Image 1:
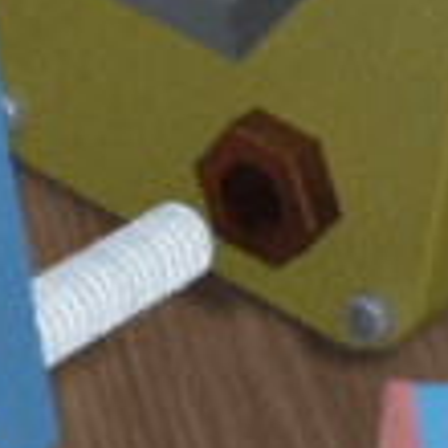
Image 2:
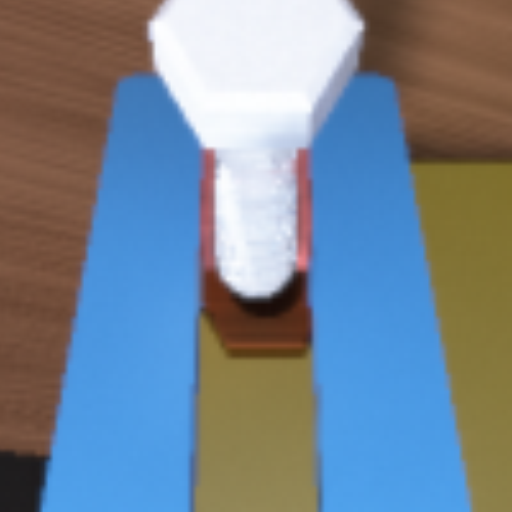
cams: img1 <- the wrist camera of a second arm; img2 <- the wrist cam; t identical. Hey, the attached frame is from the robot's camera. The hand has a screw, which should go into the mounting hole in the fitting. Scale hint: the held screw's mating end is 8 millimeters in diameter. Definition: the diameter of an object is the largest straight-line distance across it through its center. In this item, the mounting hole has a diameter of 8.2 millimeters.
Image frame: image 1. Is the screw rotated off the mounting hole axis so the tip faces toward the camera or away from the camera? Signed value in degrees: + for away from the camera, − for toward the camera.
0.0

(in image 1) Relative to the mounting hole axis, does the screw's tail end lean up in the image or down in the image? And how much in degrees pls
0.0°
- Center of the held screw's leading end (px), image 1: (183,238)
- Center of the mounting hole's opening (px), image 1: (250,198)
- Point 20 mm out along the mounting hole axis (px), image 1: (119,275)
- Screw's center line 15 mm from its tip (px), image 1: (81,298)
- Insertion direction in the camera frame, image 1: [0.68, -0.40, 0.61]
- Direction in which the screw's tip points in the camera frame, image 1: [0.68, -0.40, 0.61]
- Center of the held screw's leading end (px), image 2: (256,258)
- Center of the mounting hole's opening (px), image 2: (265,280)
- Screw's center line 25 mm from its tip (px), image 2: (256,170)
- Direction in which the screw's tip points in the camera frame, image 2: [0.00, 0.41, 0.91]
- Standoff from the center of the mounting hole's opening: 12 mm
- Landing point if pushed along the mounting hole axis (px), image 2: (256,290)
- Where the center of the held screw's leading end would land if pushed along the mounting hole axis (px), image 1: (259,193)
